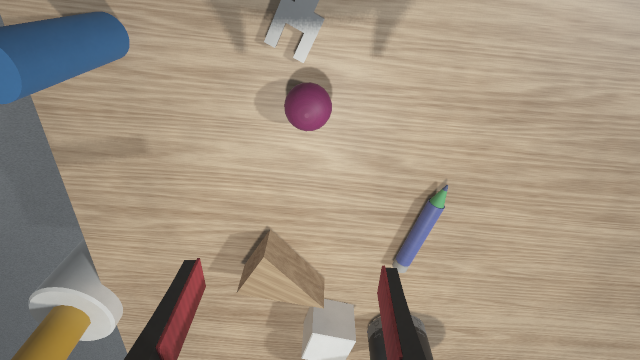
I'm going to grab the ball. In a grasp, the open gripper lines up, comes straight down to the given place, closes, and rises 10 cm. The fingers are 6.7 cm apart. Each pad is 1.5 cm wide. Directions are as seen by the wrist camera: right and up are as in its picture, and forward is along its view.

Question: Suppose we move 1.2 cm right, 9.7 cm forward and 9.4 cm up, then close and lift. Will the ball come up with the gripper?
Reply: No.

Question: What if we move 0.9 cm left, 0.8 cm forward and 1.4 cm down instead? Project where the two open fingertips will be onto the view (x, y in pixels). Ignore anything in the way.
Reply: (188, 301) and (353, 307)

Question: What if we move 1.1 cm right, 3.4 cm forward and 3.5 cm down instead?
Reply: (251, 325) and (390, 331)

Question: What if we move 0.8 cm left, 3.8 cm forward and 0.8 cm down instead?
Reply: (214, 266) and (350, 272)

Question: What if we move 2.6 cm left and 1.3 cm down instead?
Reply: (134, 305) and (309, 312)
